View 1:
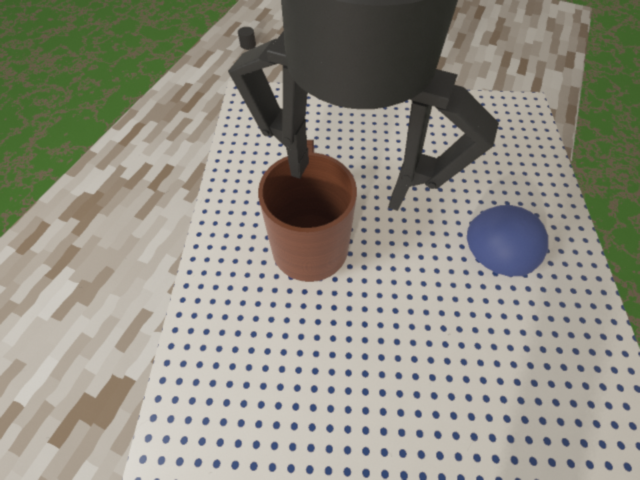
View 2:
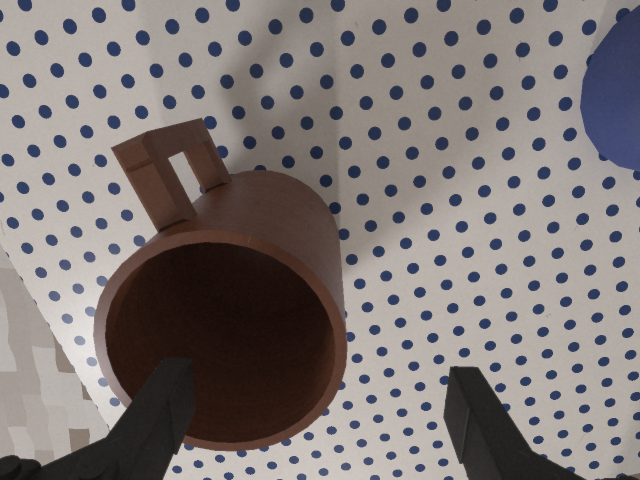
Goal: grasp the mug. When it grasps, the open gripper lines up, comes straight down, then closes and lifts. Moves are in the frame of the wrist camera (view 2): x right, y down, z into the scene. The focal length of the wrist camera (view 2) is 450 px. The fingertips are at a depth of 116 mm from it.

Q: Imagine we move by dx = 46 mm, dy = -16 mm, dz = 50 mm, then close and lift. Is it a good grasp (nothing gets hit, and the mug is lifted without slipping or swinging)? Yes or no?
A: No

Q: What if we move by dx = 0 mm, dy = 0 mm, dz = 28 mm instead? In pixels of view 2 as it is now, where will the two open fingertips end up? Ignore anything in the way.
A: (218, 356) and (421, 362)

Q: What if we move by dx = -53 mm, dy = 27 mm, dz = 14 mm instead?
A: (26, 463) and (250, 470)

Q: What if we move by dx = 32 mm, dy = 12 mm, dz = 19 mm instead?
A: (319, 405) and (536, 412)

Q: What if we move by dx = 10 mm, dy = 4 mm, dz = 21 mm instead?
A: (246, 375) and (461, 382)

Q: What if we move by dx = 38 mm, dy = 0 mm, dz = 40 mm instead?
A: (336, 347) and (524, 353)

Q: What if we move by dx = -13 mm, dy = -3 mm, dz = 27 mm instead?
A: (178, 348) and (382, 354)

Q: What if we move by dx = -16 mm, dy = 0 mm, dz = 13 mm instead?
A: (152, 369) and (378, 376)
